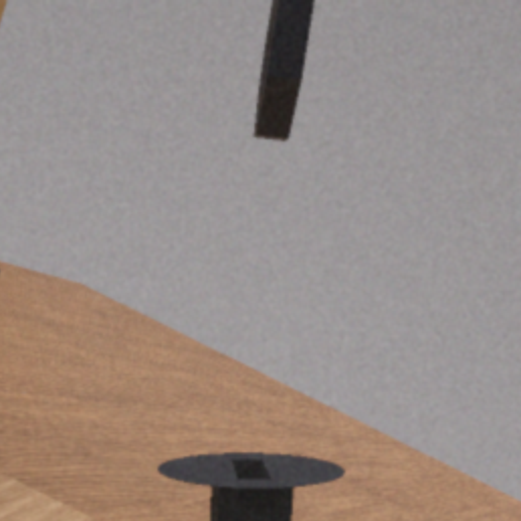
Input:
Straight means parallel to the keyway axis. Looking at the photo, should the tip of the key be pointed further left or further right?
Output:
It should be pointed further right.
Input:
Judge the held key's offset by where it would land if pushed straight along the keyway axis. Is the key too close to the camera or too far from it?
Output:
Too close
